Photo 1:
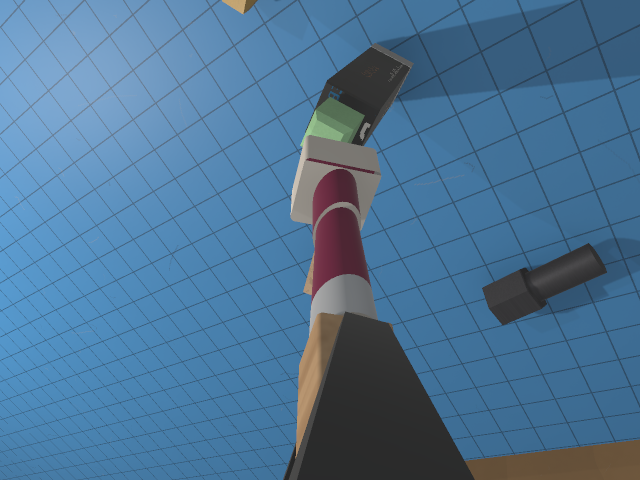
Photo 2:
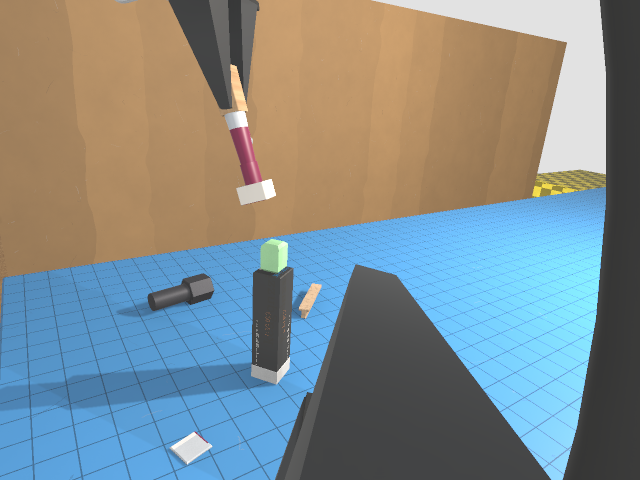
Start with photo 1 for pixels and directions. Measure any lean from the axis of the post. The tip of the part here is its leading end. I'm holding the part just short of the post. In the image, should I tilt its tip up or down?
Down
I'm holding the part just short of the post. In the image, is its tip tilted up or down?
Up
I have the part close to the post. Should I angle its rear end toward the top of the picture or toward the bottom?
Top
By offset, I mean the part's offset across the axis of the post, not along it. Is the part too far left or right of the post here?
right
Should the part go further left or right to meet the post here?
left
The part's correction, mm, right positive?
-11 mm
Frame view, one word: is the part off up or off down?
up
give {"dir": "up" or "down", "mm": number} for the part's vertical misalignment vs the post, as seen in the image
{"dir": "up", "mm": 2}
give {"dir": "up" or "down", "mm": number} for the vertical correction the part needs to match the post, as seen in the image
{"dir": "down", "mm": 2}
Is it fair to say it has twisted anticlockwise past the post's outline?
Yes
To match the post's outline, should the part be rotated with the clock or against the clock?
with
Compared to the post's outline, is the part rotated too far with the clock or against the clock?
against
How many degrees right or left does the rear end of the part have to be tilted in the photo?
17° left.
